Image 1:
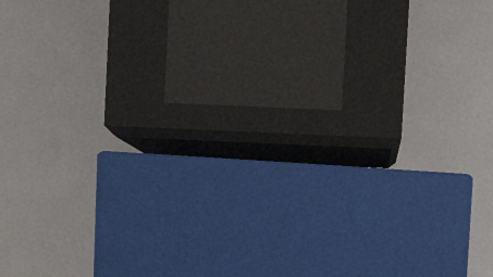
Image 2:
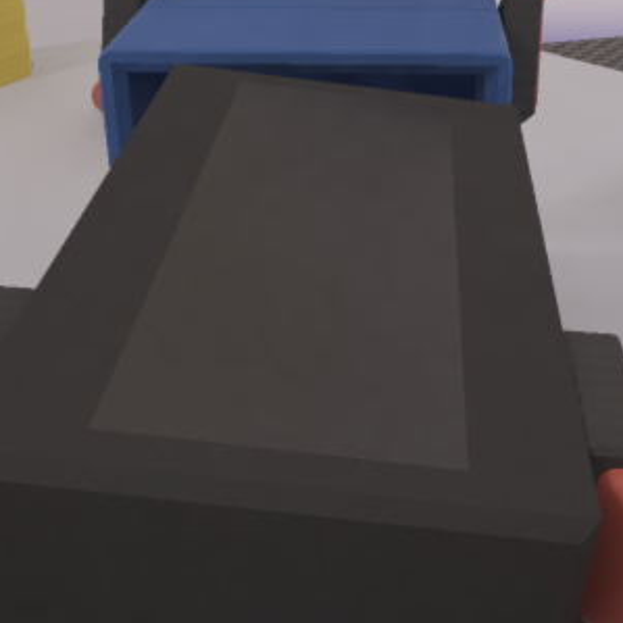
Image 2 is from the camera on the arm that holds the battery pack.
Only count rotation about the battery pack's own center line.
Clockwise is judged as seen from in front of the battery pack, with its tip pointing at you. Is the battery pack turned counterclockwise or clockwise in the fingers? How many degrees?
counterclockwise, 2.3°
